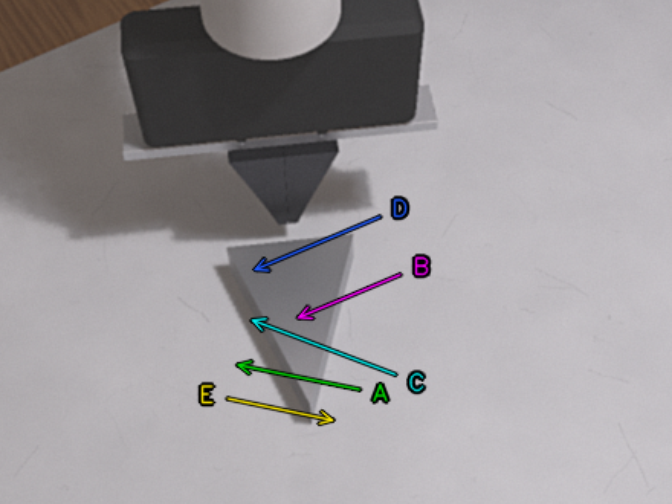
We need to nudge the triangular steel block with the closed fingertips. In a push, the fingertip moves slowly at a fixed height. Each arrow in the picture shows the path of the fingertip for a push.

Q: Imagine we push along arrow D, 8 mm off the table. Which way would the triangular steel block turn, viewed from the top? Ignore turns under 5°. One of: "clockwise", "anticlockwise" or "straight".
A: anticlockwise
